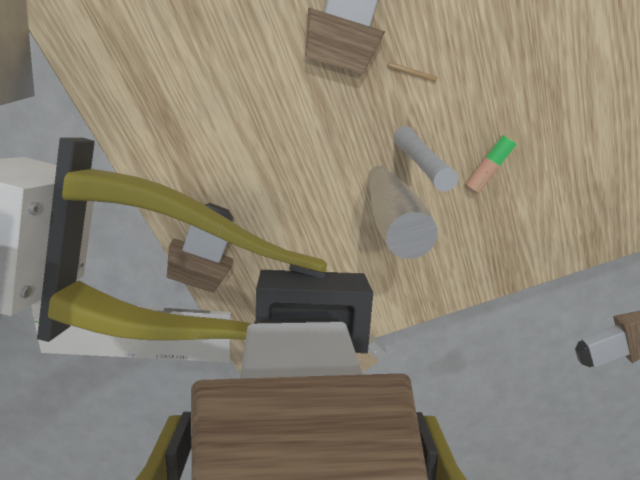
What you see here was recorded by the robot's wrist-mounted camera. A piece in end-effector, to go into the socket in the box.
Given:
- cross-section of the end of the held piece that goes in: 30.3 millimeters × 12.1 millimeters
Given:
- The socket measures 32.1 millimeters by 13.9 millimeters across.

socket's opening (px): (311, 322)
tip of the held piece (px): (295, 326)
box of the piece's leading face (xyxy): [272, 317, 319, 335]
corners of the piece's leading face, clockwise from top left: (272, 318), (319, 317), (319, 334), (272, 335)
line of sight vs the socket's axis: 24.9°
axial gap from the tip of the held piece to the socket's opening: 2.2 mm
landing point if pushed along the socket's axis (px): (295, 324)
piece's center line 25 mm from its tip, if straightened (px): (296, 360)
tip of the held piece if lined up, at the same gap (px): (312, 324)

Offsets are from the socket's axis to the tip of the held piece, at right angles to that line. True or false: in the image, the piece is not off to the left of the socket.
False

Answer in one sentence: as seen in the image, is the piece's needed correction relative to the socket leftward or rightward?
Its needed correction is rightward.

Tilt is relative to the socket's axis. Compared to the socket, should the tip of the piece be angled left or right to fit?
Right.

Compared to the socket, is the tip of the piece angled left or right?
Left.

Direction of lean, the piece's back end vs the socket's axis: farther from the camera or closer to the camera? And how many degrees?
0.9° farther

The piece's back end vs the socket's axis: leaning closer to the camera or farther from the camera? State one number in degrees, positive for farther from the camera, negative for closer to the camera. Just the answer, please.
+0.9

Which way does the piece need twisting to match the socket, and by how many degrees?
Clockwise, 2.2°

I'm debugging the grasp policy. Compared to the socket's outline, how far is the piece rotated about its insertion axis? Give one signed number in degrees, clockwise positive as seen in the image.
-2.2°
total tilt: 2.2°
